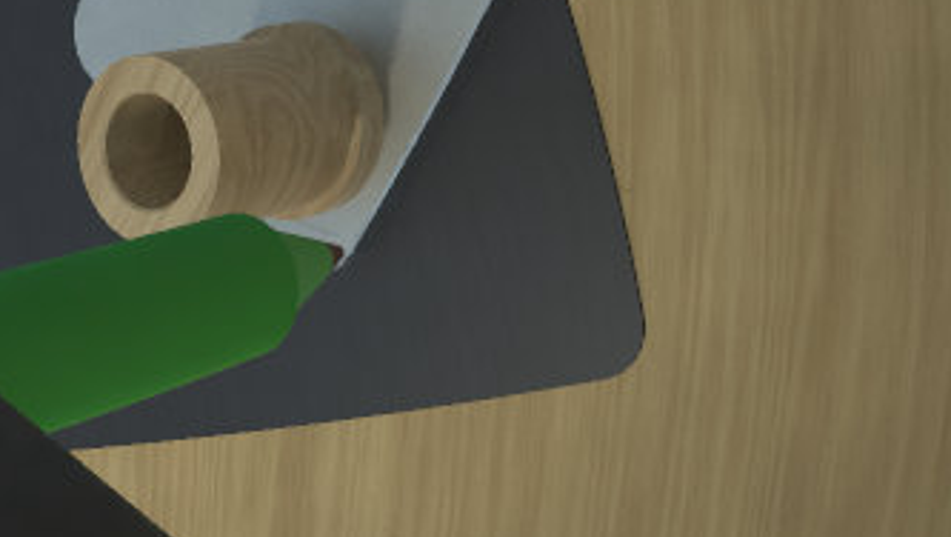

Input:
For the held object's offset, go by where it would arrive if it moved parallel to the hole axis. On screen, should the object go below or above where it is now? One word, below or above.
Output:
above

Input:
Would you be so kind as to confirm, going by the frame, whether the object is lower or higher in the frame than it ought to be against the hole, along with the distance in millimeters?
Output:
Lower, 20.6 mm

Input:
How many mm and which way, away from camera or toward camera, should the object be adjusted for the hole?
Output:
39.5 mm away from the camera.
